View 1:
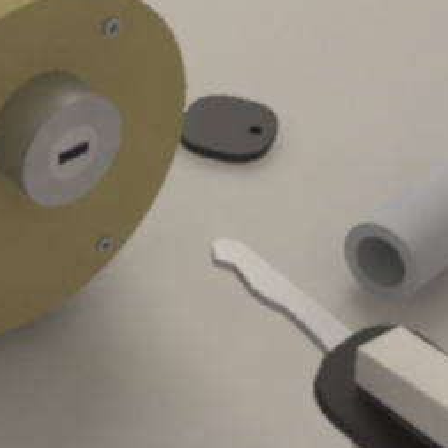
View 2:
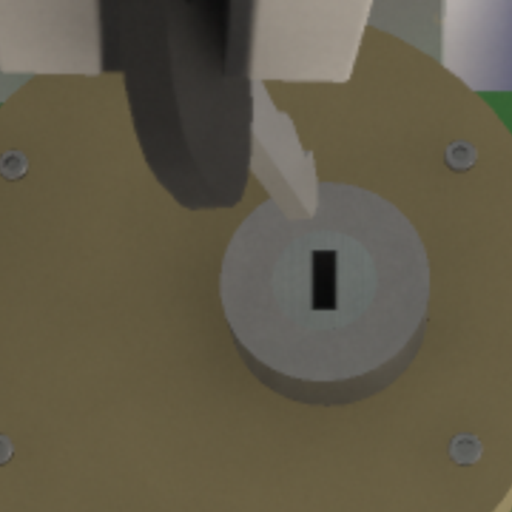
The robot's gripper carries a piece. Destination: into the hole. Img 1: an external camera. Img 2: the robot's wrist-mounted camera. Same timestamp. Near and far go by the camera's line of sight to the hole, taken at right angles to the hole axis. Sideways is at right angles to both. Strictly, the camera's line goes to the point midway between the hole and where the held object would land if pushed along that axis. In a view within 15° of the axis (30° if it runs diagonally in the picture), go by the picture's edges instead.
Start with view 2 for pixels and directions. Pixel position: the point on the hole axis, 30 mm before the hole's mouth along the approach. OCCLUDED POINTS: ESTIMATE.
[313, 192]

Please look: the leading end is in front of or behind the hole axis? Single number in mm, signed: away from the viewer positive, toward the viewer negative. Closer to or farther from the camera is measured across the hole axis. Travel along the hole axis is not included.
-4.2

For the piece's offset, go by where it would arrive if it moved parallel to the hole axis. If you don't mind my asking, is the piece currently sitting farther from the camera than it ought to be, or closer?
closer

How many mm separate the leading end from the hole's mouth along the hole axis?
40.6 mm

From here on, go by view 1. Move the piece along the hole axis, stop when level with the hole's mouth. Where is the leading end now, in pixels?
[88, 146]

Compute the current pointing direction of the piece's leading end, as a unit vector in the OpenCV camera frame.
[-0.65, -0.61, 0.46]

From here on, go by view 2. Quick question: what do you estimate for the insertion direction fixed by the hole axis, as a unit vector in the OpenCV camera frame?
[0.11, 0.25, 0.96]

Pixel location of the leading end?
[305, 193]

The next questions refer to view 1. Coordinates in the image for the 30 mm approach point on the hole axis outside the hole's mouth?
[164, 224]

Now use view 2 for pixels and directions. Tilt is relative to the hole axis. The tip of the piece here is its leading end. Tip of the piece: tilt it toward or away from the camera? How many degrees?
Toward, 4°

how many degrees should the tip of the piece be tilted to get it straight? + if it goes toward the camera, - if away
+4°

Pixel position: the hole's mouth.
[324, 280]

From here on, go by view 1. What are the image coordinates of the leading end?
[216, 245]

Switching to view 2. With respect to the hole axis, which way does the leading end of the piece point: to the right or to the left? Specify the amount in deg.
Right, 9°

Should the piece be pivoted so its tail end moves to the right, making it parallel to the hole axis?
Yes

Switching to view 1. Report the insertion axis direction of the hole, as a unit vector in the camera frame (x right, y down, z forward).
[-0.58, -0.55, 0.60]

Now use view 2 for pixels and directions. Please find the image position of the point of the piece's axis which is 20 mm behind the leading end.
[264, 130]

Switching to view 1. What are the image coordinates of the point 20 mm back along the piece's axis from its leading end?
[290, 306]

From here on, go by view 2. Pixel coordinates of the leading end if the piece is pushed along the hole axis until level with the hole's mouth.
[321, 312]

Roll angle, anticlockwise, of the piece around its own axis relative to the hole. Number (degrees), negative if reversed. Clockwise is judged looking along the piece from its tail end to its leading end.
1

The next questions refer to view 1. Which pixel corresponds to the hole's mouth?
[73, 152]

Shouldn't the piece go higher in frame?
No

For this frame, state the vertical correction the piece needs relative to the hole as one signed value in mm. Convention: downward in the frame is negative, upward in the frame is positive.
-3.1 mm

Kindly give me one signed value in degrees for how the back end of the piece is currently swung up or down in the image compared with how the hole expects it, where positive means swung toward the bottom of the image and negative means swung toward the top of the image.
+2°

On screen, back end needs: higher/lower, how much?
Higher, 2°
